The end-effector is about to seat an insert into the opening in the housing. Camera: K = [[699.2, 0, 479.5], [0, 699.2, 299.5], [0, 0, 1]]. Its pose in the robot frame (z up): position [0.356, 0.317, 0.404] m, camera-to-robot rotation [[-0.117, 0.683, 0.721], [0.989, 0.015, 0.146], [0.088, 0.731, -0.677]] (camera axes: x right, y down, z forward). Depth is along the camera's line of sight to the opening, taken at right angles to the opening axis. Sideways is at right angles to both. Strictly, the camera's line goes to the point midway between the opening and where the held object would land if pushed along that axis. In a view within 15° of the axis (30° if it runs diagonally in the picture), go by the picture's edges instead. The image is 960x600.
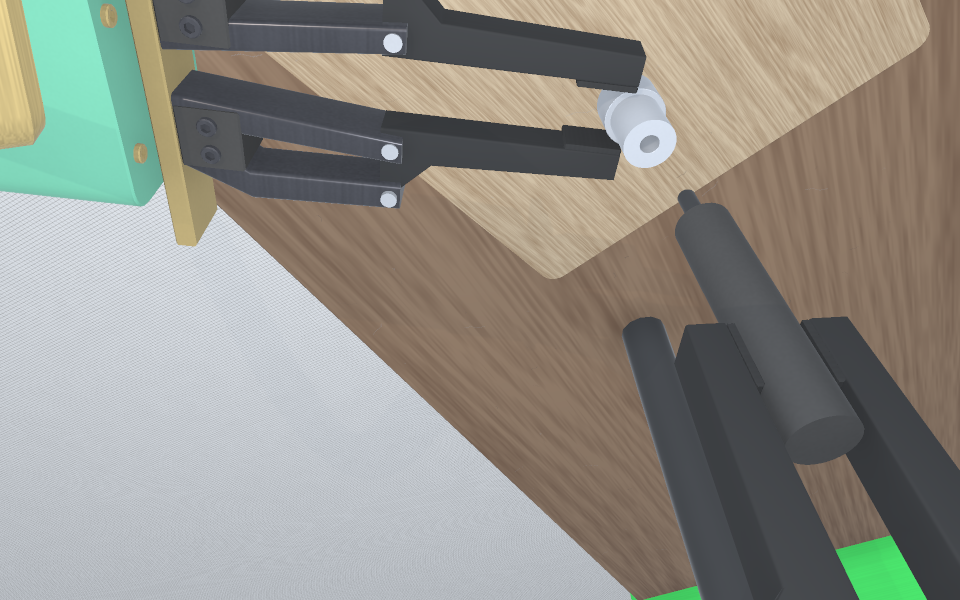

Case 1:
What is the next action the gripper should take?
Move the insert 1.4 mm left and 11.1 mm closer to the camera. Then slide it straight in.
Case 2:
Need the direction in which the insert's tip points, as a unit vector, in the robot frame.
[0.10, 0.01, -0.99]
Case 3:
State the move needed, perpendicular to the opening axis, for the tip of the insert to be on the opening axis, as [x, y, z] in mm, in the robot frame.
[-7.5, -8.2, -0.9]
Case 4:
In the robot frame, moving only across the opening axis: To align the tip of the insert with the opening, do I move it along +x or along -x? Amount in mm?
7.5 mm -x
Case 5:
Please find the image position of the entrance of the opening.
(649, 144)
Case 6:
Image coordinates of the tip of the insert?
(685, 195)
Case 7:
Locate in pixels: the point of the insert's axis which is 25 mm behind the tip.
(720, 258)
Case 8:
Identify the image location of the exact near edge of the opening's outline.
(645, 137)
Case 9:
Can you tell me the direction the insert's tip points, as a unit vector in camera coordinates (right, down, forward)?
[-0.09, -0.66, 0.75]
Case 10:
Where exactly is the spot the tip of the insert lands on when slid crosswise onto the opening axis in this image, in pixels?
(662, 166)
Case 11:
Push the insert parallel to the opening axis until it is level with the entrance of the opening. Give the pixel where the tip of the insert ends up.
(672, 172)
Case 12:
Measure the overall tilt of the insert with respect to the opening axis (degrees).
0.0
